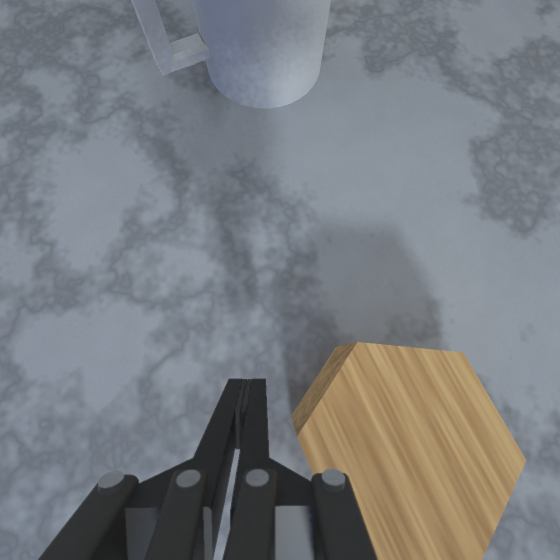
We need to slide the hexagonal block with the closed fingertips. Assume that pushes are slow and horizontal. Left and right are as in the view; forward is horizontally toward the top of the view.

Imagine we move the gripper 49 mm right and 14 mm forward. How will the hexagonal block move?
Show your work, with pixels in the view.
The push goes from (247, 394) to (374, 357).
In the view, it goes mostly right.
The center of mass is at (389, 434). Projected to the push's height, it's at (400, 441).
The push's line passes above the center of mass.
Pushing right, above the center of mass, turns it clockwise.
Answer: It slides, and turns clockwise by about 25° (seen from above).

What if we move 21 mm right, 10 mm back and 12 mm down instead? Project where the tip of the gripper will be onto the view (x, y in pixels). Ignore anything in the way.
(300, 416)

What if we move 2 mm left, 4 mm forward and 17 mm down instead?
(246, 380)

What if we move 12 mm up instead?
(244, 398)

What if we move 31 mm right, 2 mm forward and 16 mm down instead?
(323, 386)

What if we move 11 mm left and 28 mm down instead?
(228, 388)
